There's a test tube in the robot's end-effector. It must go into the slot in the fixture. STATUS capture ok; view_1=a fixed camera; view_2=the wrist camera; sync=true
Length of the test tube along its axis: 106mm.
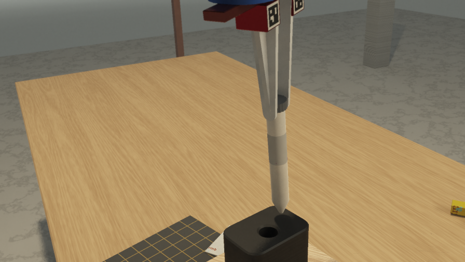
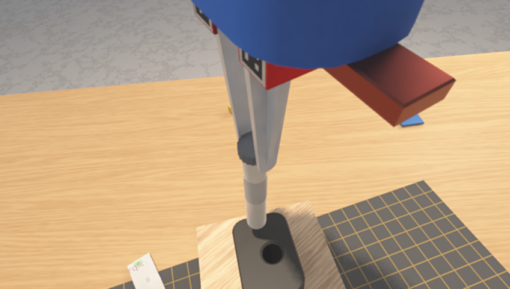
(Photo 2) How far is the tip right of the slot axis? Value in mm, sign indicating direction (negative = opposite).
-9.1

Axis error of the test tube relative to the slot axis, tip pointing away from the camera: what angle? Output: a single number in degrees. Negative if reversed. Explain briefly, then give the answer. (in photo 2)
Tip at [256, 226]
50 mm back along its center line: [255, 196]
If it were straight, that would be at [250, 190]
The difference has a component of 6.6 px closer to the camera
At about 1.24 px/mm, that's 6.6 / 1.24 = 5.3 mm
Its back end leans asin(5.3 / 50) = 6° that way, so its tip points farther from the camera
Final answer: 6

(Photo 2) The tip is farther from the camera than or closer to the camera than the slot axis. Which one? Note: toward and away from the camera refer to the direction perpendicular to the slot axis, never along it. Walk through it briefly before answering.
Photo 2: tip at [256, 226], slot at [272, 252]
Photo 1: tip at [281, 212], slot at [268, 230]
Let g be the gap along the axis, d the offset away from photo 2's camera, and s the offset to the right in photo 2
s ≈ -9.1 mm
In photo 2 it looks 20.4 mm out along the axis: 0.41 g + 0.91 d + 0.04 s = 20.4
In photo 1 it looks 15.6 mm out along the axis: 0.81 g + 0.34 d - 0.47 s = 15.6
Solving: g = 5.4 mm, d = 20.4 mm
Final answer: Farther

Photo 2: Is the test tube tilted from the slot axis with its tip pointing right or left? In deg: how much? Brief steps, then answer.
Tip at [256, 226]
50 mm back along its center line: [255, 196]
If it were straight, that would be at [250, 190]
The difference has a component of 4.5 px right
At about 1.49 px/mm, that's 4.5 / 1.49 = 3.0 mm
Its back end leans asin(3.0 / 50) = 3° that way, so its tip points left
Final answer: Left, 3°
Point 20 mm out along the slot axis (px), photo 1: [268, 210]
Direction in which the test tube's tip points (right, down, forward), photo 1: [0.09, 0.87, 0.49]
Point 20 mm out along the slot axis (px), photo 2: [270, 240]
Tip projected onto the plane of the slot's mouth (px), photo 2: [257, 230]
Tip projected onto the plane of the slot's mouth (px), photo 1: [281, 217]

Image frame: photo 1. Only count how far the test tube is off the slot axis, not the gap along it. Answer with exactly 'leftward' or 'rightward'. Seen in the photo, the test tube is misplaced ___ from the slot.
rightward

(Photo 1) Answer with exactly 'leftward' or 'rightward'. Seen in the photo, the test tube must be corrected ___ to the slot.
leftward
